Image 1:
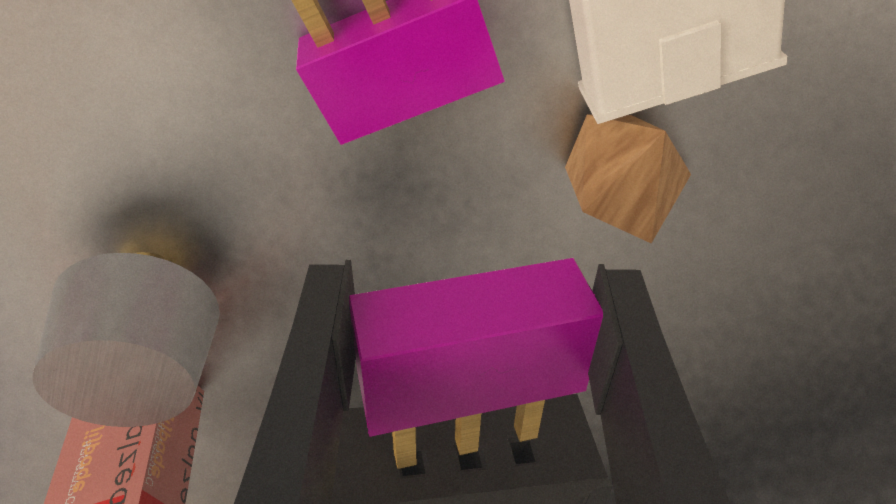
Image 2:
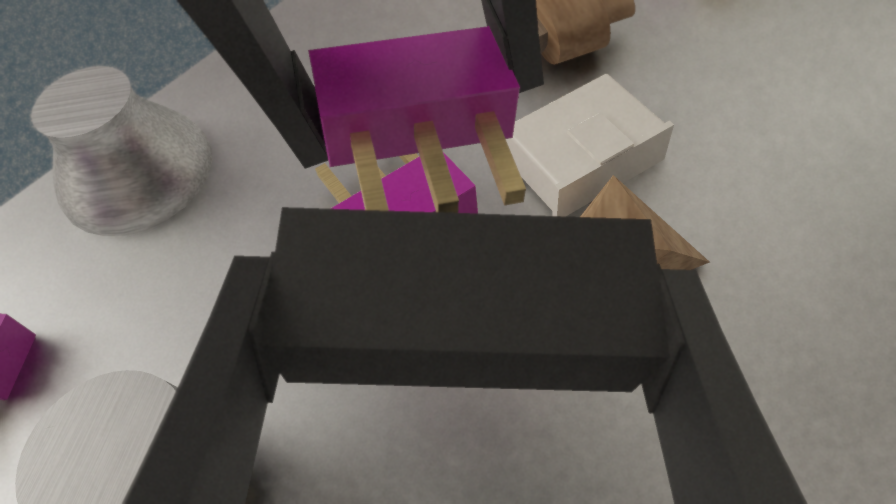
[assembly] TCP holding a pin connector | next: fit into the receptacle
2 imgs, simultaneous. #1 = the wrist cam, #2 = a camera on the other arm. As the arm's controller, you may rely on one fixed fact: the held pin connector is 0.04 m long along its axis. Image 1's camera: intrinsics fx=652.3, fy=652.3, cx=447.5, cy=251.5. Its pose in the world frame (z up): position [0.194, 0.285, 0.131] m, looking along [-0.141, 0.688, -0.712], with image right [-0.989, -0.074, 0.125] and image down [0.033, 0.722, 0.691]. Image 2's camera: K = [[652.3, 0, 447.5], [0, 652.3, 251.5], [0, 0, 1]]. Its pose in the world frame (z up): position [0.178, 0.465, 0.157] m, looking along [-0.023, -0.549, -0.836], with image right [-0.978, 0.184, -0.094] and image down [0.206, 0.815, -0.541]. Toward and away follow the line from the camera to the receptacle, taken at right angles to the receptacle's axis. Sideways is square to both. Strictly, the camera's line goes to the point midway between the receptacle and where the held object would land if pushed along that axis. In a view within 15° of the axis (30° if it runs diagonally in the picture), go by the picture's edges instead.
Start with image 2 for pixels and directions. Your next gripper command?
Tilt the pin connector's tail end 15° right and 9° closer to the camera, pivoting on its leading end. Shift the pin connector 2.6 mm right. Then slide it straight in.
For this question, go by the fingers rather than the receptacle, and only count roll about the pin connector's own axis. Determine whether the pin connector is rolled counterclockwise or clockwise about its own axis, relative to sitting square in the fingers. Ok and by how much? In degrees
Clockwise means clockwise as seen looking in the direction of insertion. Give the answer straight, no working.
Counterclockwise, 15°
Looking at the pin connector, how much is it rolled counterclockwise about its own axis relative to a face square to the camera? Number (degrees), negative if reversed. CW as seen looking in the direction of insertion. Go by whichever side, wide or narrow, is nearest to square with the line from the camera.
12
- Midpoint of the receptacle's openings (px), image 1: (470, 456)
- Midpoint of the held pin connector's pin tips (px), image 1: (466, 444)
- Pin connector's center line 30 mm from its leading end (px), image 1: (473, 345)
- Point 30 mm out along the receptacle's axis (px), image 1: (528, 381)
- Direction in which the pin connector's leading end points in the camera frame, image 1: [-0.02, 0.73, 0.68]
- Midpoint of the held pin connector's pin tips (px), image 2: (448, 209)
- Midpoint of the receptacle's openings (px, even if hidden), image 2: (463, 234)
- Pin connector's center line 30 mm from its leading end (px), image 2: (412, 94)
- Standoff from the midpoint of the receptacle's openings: 5.1 mm
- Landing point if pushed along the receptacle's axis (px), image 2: (447, 235)
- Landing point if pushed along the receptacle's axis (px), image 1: (458, 455)
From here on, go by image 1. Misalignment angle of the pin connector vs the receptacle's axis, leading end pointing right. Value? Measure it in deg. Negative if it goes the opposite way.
16
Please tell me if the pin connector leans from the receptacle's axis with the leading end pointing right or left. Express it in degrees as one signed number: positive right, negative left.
16
